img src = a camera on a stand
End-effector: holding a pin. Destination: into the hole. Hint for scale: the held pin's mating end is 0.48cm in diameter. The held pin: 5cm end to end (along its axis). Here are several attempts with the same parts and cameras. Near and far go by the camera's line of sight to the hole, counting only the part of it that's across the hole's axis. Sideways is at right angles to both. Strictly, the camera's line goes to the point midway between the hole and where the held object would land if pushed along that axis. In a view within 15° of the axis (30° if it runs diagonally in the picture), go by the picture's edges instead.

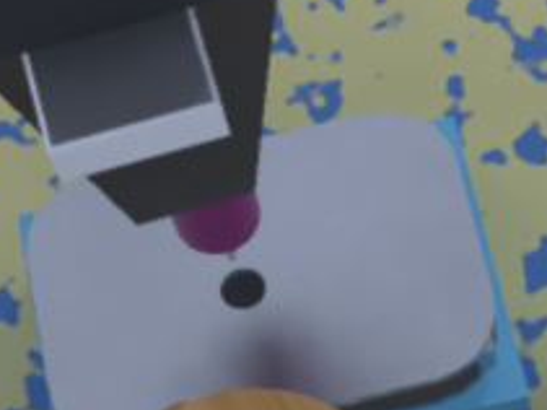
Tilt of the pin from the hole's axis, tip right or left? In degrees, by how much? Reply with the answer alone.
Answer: 0.1° left
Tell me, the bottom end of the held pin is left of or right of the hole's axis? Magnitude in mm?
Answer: 0.1 mm right
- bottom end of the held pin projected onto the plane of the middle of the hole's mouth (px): [243, 288]
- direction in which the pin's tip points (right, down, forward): [0.01, 0.36, 0.93]

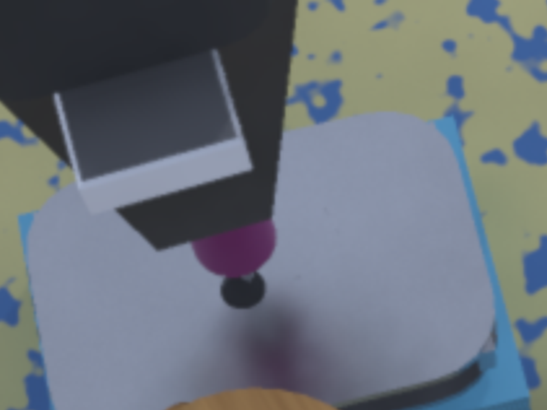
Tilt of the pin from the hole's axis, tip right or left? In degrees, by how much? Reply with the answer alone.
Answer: 0.0°
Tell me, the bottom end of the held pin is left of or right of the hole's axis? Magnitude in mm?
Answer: 1.4 mm right
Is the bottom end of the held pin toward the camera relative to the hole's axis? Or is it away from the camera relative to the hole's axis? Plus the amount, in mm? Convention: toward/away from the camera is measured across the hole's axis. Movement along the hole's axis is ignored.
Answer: 0.0 mm
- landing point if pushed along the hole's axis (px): [250, 285]
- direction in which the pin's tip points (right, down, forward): [0.01, 0.36, 0.93]

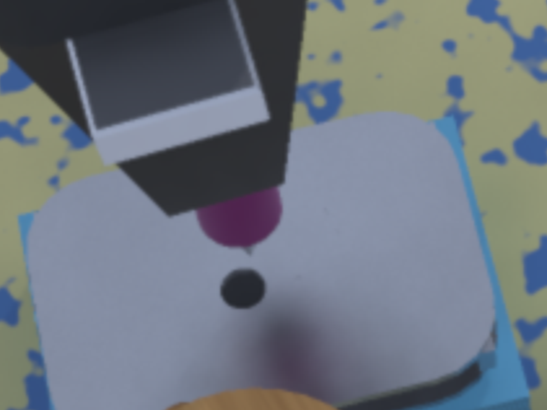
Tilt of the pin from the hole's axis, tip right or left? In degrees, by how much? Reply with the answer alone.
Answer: 2.3° left
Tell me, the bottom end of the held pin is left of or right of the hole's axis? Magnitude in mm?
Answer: 3.0 mm right
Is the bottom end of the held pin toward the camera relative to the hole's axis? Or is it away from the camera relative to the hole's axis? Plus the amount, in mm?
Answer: 1.8 mm away
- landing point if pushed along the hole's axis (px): [257, 273]
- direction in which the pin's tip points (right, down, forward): [-0.02, 0.37, 0.93]

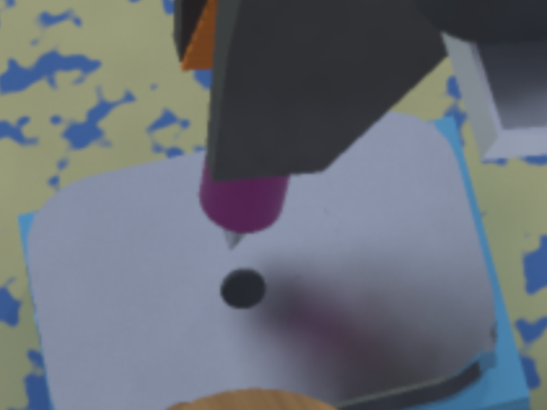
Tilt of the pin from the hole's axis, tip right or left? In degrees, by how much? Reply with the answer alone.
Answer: 16.9° left
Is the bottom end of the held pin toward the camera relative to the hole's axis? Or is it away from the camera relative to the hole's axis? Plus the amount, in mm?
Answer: 5.3 mm away
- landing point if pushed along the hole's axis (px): [235, 261]
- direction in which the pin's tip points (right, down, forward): [-0.25, 0.46, 0.85]

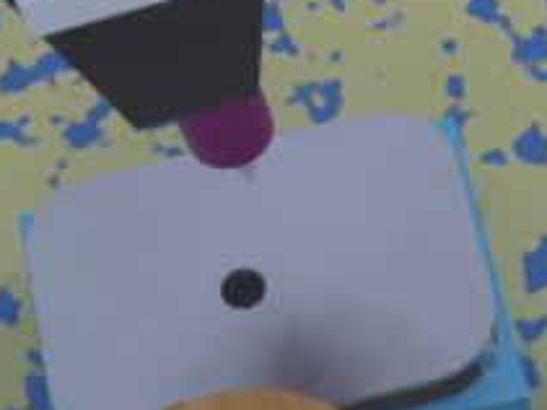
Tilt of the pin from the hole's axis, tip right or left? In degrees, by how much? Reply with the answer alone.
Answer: 3.4° right
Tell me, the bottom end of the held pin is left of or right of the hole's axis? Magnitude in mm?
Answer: 6.9 mm right
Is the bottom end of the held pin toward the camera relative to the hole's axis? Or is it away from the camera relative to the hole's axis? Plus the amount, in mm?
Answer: 4.7 mm away
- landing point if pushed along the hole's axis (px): [274, 251]
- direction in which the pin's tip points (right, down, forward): [0.08, 0.37, 0.93]

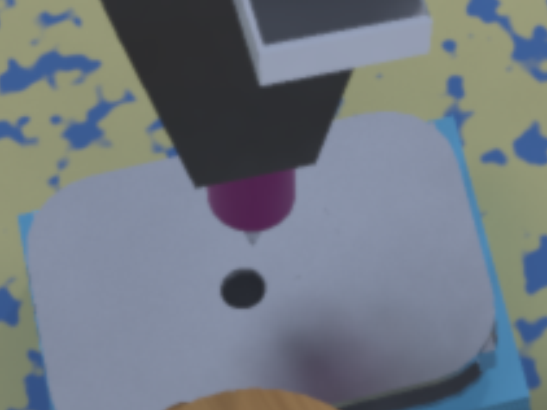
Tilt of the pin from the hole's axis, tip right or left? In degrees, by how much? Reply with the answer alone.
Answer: 8.2° left
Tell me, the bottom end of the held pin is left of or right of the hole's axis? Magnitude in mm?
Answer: 3.9 mm right
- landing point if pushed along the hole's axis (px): [266, 283]
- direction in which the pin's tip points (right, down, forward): [-0.12, 0.41, 0.90]

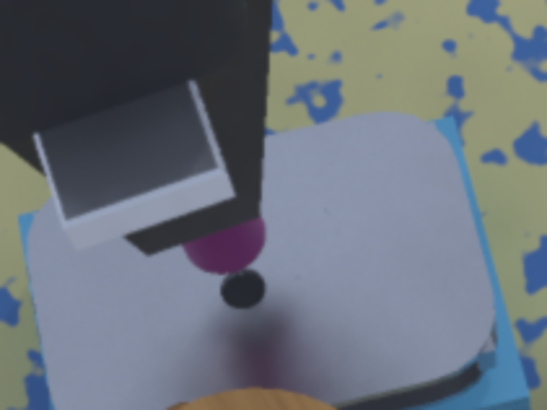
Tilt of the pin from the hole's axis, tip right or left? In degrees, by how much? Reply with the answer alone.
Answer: 2.0° right
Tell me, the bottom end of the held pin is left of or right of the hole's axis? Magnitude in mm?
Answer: 0.5 mm right
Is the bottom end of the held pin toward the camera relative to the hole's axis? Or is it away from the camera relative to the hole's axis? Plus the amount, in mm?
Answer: 1.3 mm away
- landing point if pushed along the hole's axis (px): [243, 280]
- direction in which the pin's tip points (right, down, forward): [0.04, 0.33, 0.94]

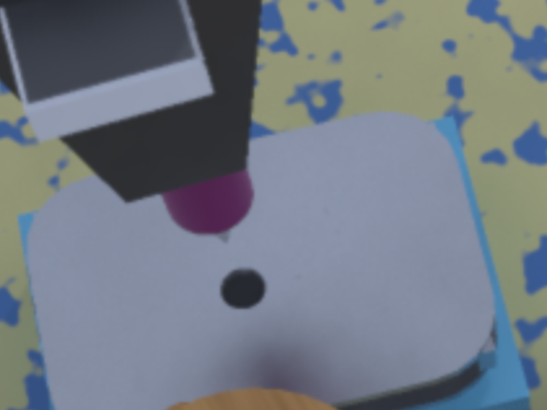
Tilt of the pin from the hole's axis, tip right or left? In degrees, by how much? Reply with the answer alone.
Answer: 0.0°
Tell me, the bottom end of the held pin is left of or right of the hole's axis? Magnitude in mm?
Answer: 0.0 mm
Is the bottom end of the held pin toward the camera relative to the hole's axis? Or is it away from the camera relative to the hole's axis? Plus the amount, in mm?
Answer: 0.0 mm
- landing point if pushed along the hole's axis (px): [243, 288]
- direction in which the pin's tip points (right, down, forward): [0.02, 0.37, 0.93]
